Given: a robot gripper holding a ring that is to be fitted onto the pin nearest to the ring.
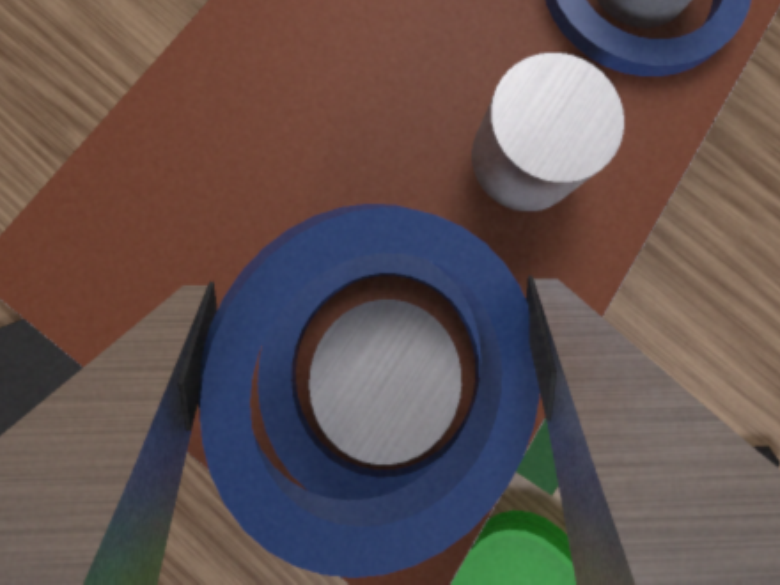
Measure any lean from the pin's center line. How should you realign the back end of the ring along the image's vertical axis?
Tilt it up
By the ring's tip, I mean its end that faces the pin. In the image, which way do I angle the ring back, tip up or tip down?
Tip down
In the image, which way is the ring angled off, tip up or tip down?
Tip up
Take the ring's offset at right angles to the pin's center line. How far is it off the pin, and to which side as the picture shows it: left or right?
2.4 mm to the left
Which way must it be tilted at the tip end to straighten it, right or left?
right
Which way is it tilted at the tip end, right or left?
left
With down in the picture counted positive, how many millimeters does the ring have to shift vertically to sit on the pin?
1.7 mm
